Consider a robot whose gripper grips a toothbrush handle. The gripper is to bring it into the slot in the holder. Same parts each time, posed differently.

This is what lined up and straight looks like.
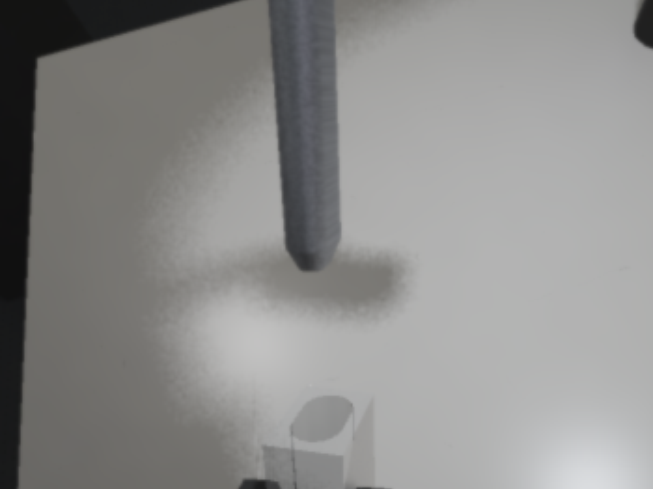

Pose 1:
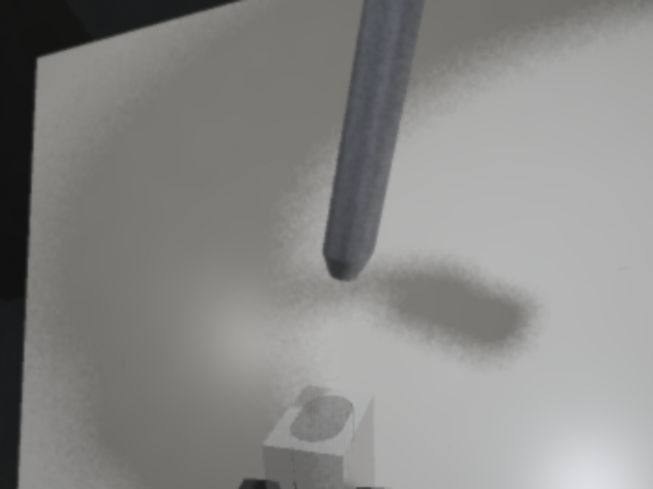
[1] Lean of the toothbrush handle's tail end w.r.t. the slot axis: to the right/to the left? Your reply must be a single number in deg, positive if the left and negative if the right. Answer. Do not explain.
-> -11
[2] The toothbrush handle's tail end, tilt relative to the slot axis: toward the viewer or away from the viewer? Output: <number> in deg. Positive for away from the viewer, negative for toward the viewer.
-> 0

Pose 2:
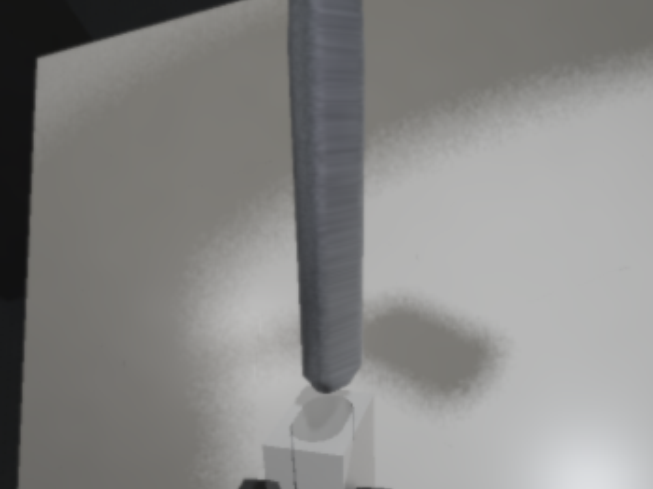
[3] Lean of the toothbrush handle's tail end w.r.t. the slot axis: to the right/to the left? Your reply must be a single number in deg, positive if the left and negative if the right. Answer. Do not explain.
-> -1
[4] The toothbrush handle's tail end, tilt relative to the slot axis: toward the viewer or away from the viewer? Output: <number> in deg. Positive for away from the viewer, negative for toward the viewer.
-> -2

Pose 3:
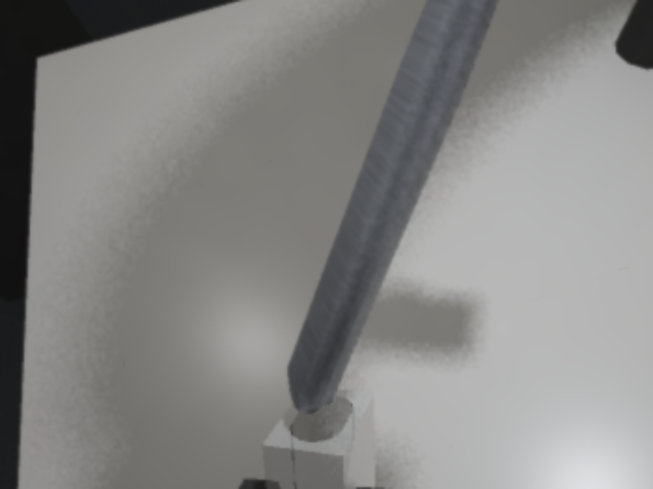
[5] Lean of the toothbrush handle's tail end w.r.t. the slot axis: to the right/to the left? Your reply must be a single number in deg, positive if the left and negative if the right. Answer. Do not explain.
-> -20
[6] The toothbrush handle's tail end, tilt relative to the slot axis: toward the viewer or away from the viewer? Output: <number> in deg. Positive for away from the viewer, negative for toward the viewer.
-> -8

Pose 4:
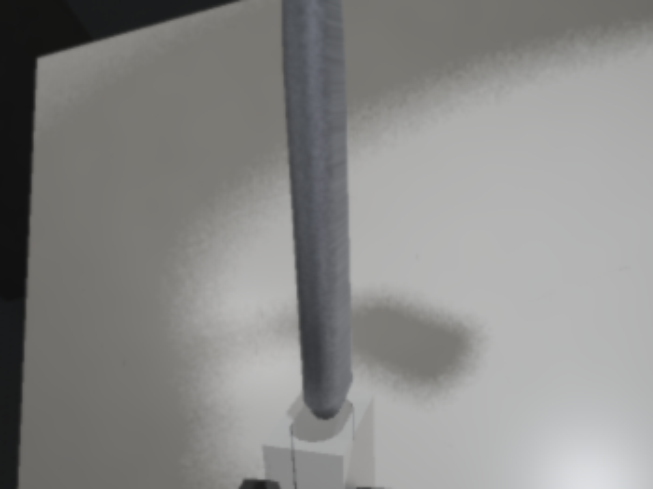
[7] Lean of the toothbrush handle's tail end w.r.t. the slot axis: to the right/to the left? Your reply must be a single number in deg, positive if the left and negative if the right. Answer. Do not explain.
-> 0
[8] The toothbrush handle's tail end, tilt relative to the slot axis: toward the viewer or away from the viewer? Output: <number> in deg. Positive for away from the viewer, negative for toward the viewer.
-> 0

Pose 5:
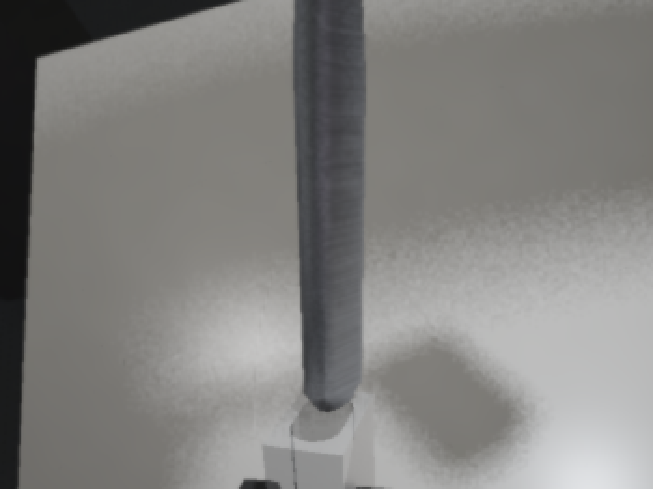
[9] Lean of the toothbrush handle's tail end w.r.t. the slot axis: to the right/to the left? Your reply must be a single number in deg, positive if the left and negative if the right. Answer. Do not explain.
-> -1
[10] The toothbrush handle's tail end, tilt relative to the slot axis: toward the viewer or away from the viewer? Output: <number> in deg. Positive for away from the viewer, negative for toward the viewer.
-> 1

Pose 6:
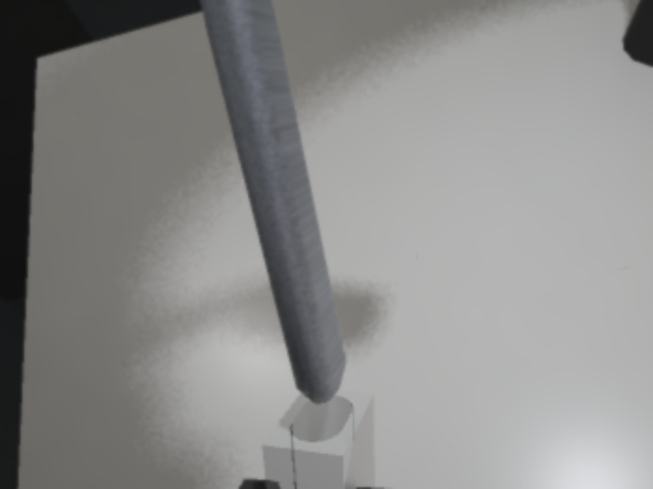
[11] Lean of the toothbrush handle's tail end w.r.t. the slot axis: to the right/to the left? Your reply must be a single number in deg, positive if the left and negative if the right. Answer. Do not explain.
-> 9

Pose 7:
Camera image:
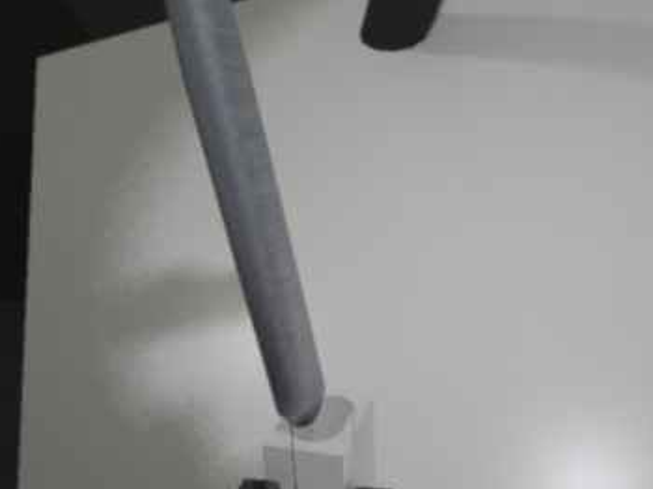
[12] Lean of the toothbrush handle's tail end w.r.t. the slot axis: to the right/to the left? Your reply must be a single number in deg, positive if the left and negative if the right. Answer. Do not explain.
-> 9
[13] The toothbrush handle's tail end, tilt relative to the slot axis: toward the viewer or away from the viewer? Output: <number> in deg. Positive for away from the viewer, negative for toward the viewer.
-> 4
